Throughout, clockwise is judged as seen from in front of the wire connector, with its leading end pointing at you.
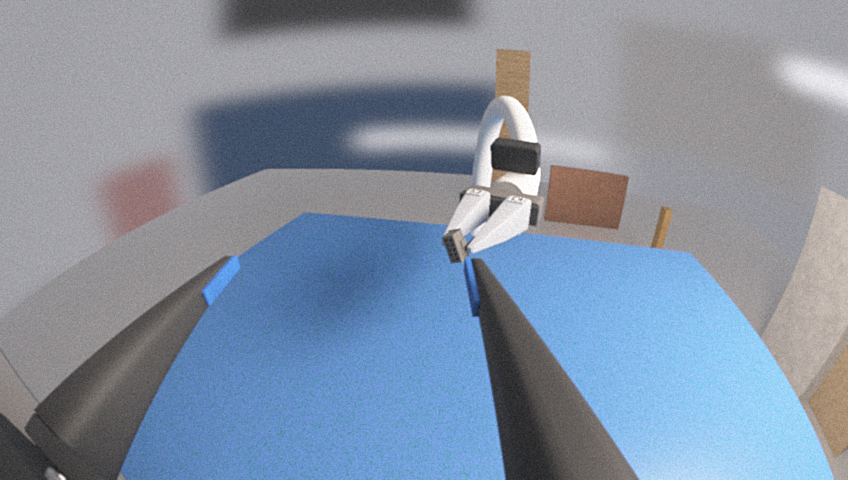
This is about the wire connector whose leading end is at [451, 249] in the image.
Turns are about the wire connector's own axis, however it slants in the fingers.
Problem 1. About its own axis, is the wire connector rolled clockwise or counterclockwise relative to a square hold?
counterclockwise
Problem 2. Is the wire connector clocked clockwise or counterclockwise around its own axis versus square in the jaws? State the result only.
counterclockwise
